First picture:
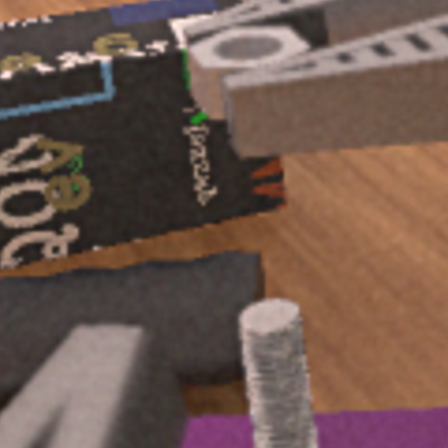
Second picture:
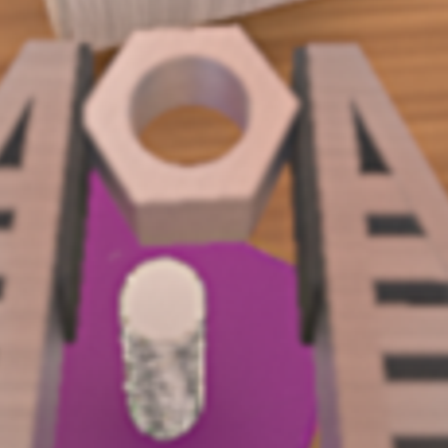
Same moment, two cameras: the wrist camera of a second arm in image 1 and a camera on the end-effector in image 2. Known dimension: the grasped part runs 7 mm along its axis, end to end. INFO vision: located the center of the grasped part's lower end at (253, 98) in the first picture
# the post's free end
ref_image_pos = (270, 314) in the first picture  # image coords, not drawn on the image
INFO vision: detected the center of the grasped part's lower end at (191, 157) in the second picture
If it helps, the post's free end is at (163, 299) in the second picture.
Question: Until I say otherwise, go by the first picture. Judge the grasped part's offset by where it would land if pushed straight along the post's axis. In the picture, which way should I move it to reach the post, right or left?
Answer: left

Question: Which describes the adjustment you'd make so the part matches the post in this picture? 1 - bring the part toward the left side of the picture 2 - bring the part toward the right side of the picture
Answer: 1

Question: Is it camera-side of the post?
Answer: No.

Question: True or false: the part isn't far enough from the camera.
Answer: False

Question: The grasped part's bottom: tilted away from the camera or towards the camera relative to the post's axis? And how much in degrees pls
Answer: 1 degree away

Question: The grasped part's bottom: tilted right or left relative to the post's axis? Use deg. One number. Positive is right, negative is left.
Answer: -1
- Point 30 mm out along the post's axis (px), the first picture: (243, 99)
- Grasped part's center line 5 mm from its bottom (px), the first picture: (249, 61)
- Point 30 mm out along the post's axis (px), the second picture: (158, 128)
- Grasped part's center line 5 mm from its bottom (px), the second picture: (190, 122)
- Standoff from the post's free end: 28.9 mm
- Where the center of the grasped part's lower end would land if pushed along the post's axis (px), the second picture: (189, 318)
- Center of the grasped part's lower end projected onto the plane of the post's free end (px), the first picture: (277, 302)
